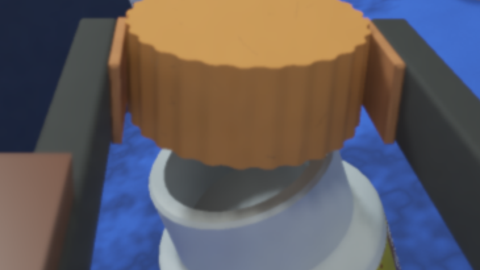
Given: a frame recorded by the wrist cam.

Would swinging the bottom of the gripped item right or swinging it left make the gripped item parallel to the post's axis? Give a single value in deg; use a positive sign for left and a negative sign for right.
-20.3
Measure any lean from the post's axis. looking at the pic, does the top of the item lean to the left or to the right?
right
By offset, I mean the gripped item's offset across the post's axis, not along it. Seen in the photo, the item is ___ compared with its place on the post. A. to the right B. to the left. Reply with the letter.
A
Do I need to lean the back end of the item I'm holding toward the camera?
Yes.
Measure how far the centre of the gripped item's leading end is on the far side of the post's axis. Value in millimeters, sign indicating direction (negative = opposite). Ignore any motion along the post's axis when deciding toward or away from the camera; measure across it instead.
-5
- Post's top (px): [237, 153]
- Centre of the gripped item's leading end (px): [241, 104]
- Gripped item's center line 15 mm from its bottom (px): [244, 42]
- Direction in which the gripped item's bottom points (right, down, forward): [0.00, 0.93, 0.36]
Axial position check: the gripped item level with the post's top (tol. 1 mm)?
No
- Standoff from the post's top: 15 mm
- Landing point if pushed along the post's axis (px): [261, 157]
